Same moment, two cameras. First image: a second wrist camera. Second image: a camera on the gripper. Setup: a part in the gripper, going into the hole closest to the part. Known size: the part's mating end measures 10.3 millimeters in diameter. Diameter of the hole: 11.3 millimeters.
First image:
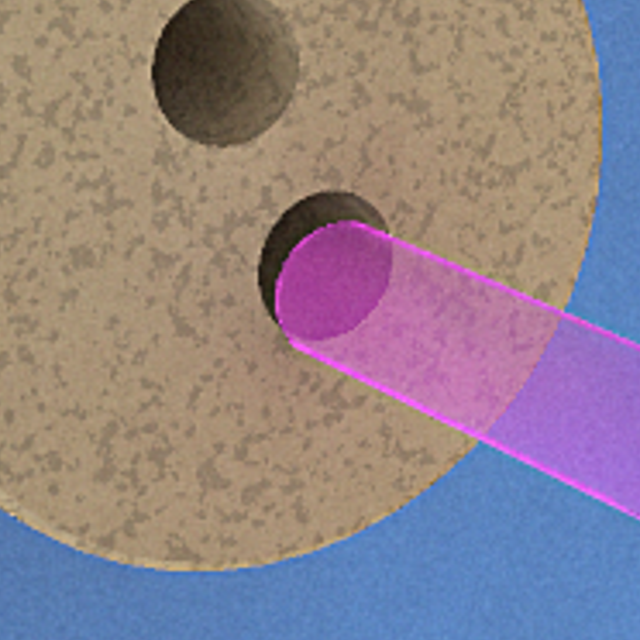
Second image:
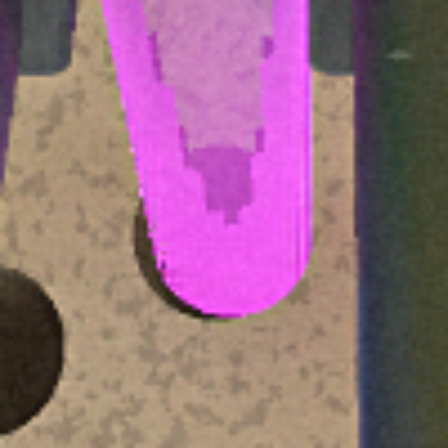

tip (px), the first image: (327, 284)
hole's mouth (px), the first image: (327, 265)
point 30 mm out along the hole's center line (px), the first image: (576, 353)
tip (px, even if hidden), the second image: (232, 240)
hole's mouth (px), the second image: (218, 232)
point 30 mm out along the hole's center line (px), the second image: (127, 165)
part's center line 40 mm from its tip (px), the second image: (212, 51)
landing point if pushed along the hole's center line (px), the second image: (235, 242)
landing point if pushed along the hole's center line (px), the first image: (319, 281)
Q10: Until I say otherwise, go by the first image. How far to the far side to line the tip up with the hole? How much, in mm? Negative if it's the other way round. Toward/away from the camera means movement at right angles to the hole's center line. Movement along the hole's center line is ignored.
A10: 0
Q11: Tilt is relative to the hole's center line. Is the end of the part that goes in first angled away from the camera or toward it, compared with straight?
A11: toward
